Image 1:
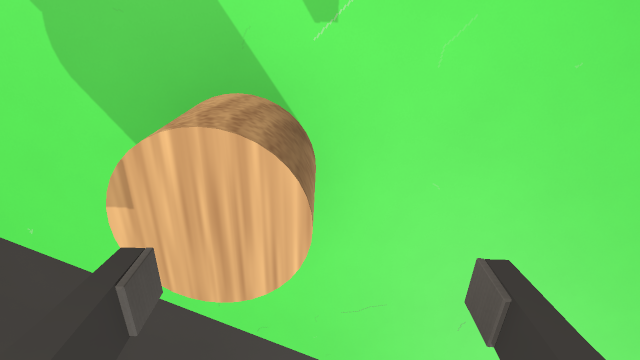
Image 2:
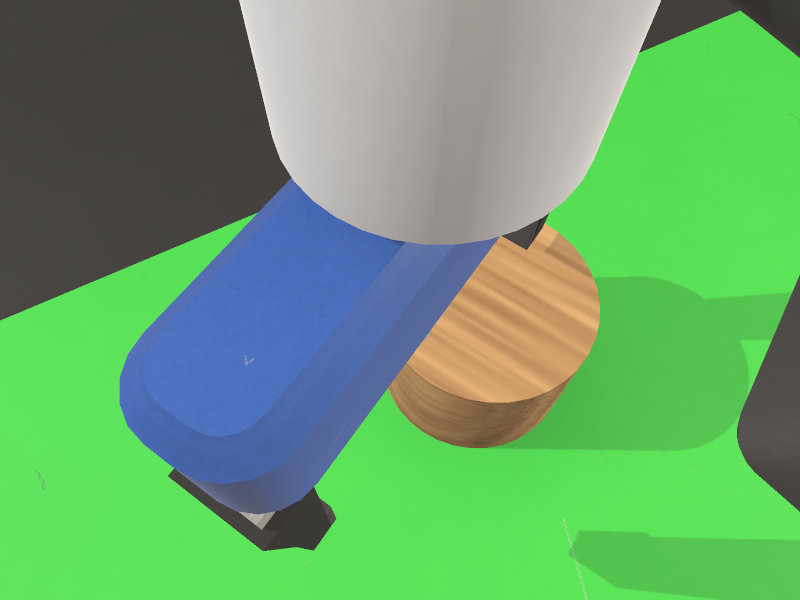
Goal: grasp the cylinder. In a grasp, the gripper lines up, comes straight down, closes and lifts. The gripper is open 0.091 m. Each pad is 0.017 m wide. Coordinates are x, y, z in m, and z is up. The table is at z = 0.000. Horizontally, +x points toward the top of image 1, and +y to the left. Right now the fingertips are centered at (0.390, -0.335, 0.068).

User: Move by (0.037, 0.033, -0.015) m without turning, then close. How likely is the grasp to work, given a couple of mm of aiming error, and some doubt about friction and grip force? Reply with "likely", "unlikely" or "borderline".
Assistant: unlikely

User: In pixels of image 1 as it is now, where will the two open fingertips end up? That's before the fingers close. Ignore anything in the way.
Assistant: (41, 131) and (360, 142)

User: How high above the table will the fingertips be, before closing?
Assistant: 0.054 m
